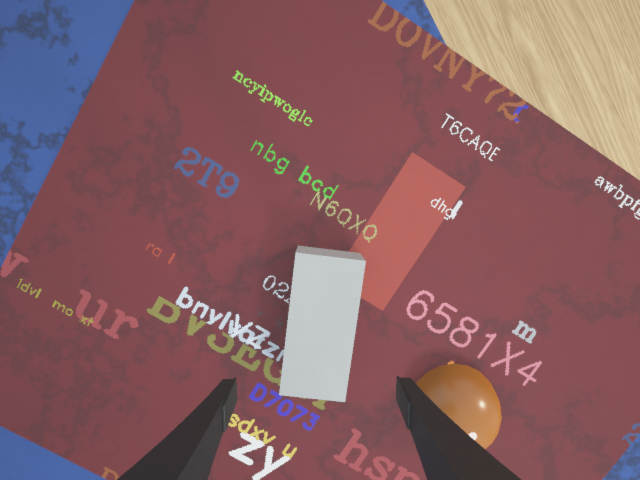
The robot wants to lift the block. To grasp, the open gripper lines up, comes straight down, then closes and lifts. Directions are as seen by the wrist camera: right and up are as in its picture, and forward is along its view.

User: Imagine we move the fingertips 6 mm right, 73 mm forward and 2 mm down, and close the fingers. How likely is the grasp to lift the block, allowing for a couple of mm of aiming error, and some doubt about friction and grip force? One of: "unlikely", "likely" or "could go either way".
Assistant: likely

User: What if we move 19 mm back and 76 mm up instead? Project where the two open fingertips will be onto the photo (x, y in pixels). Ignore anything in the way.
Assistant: [223, 198] and [408, 198]

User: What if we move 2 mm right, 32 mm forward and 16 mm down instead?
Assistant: [257, 390] and [385, 388]

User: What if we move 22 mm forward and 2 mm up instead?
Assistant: [248, 365] and [385, 363]

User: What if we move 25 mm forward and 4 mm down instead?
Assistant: [250, 373] and [384, 372]
